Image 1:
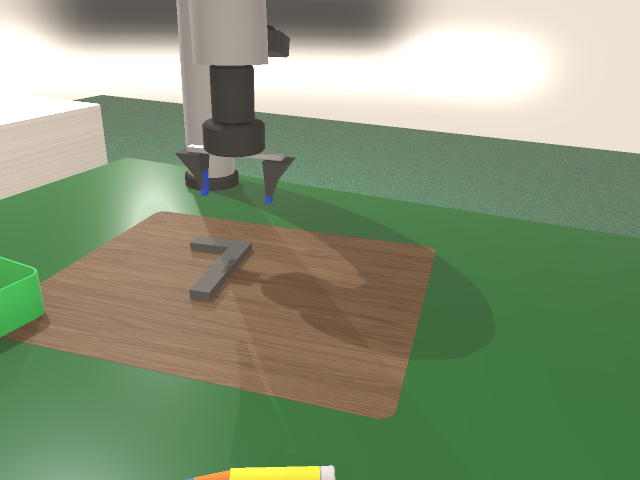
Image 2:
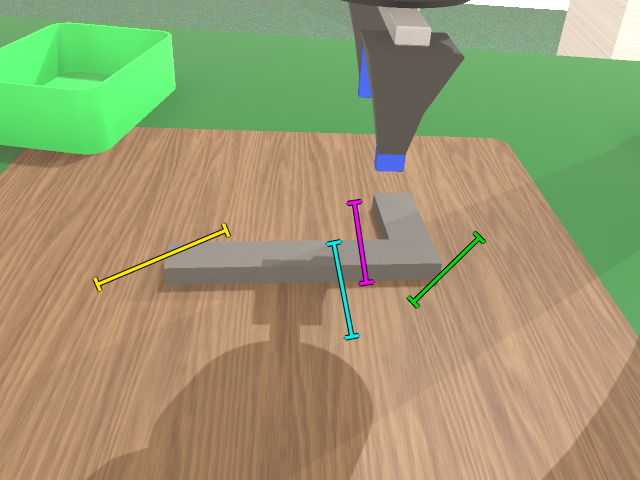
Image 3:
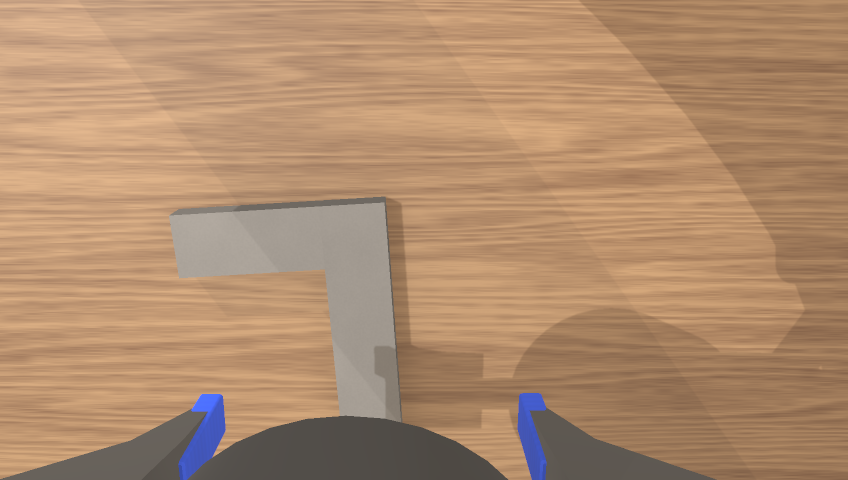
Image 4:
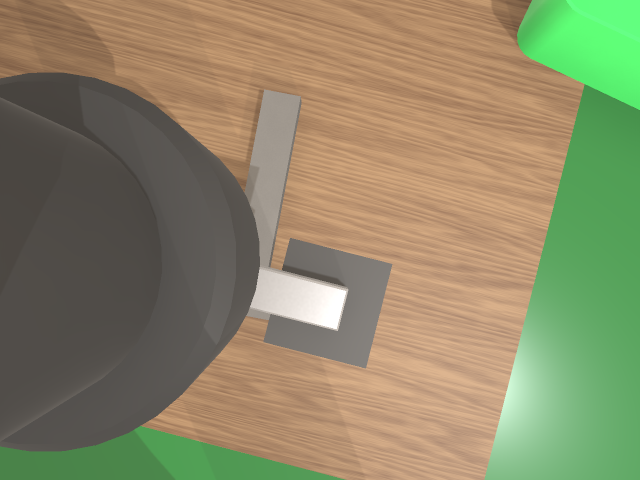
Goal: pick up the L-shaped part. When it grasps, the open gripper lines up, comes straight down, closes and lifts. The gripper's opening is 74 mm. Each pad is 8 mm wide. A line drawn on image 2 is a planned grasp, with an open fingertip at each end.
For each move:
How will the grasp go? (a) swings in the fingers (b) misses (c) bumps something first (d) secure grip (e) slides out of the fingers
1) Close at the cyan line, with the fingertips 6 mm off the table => d
